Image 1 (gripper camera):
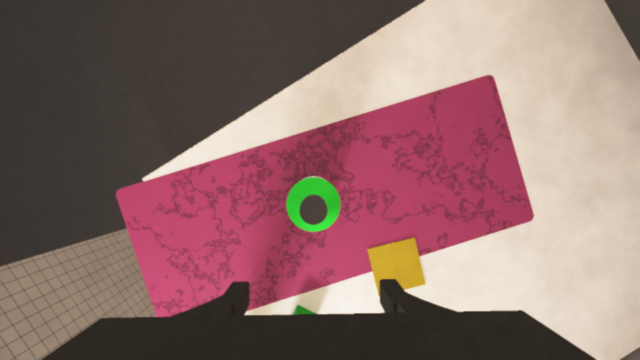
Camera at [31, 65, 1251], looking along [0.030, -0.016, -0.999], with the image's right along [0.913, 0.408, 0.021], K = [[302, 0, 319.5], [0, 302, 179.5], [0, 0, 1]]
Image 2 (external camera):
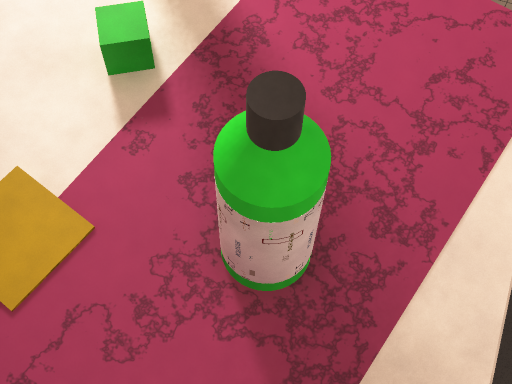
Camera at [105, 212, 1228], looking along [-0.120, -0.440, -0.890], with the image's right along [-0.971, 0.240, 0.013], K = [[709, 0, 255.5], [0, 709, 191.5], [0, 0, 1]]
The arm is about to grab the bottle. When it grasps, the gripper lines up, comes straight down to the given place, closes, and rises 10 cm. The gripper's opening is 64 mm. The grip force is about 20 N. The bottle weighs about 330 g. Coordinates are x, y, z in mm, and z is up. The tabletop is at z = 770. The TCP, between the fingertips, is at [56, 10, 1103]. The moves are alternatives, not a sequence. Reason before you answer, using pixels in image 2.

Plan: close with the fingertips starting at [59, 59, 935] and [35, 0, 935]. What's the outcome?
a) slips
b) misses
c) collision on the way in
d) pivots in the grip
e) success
Open fingertips: [264, 175] and [282, 66]
Their height above the table: 165 mm
Way in: clear.
The fingers overlap it by 20 mm from their tips.
Width at the pads: 27 mm
Once gripped, the pads press on it head-on.
Weight: about 330 g
Center of mass: [269, 199], 2 mm horizontally from the middle of where it's gripped
The pads can hold that.
Answer: e

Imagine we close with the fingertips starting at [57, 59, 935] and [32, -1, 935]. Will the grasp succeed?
Open fingertips: [268, 172] and [286, 64]
Their height above the table: 165 mm
Way in: clear.
The fingers overlap it by 19 mm from their tips.
Width at the pads: 27 mm
Once gripped, the pads press on it head-on.
Weight: about 330 g
Center of mass: [269, 199], 3 mm horizontally from the middle of where it's gripped
The pads can hold that.
Answer: Yes.

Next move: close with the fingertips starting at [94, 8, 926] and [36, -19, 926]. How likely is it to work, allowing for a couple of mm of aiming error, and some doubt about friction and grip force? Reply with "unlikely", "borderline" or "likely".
Open fingertips: [173, 111] and [271, 49]
Their height above the table: 156 mm
Way in: clear.
Between the pads: nothing. They close 21 mm to the side of it.
Answer: unlikely

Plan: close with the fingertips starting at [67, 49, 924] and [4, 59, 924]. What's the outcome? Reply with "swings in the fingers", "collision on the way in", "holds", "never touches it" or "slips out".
Open fingertips: [243, 171] and [372, 162]
Their height above the table: 154 mm
Way in: clear.
Between the pads: nothing. They close 4 mm to the side of it.
Answer: never touches it
